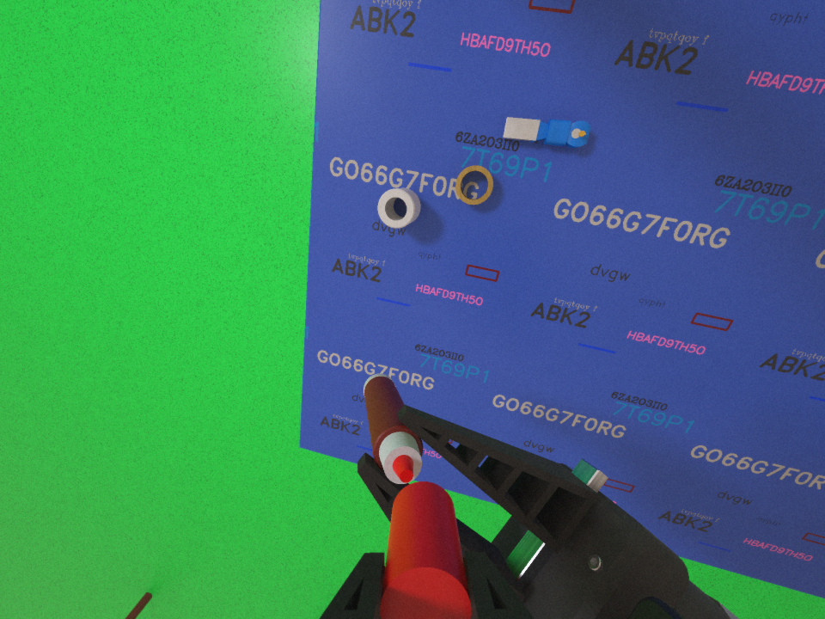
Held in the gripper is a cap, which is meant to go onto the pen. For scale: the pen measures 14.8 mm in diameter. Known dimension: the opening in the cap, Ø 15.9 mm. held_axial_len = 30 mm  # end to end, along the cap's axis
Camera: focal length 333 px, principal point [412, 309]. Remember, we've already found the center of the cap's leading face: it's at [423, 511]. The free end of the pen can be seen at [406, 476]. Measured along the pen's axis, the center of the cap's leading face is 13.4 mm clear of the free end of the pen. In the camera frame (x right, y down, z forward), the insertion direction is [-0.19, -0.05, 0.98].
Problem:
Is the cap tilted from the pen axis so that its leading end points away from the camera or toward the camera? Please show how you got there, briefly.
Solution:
If it were straight, the cap would be seen about 36° from end-on
It's seen about 33° from end-on
Its tail end leans 36 - 33 = 3° toward the camera, so its leading end points away from the camera
Final answer: away

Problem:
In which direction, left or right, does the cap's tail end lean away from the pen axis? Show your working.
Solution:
Leading end at [423, 511]
30 mm back along its center line: [425, 609]
If it were straight, that would be at [456, 608]
The difference has a component of 29.8 px left
At about 5.2 px/mm, that's 29.8 / 5.2 = 5.7 mm
Its tail end leans asin(5.7 / 30) = 11° that way, so its leading end points right
Final answer: left

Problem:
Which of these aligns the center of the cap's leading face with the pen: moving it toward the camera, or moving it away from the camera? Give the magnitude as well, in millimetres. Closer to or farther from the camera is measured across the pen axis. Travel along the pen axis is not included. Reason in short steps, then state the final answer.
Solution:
Leading end at [423, 511], pen at [406, 476]
Gap along the axis ≈ 13.4 mm
Pushed straight on, it lands at [414, 484]
Its miss has a component of 10.9 px away from the camera
Scale that way ≈ 2.9 px/mm
Offset = 10.9 / 2.9 = 3.8 mm
Final answer: toward, 3.8 mm

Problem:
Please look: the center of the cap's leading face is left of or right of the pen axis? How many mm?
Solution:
right, 1.6 mm
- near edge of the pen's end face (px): [404, 470]
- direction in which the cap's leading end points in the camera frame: [0.02, -0.04, 1.00]
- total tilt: 12 degrees
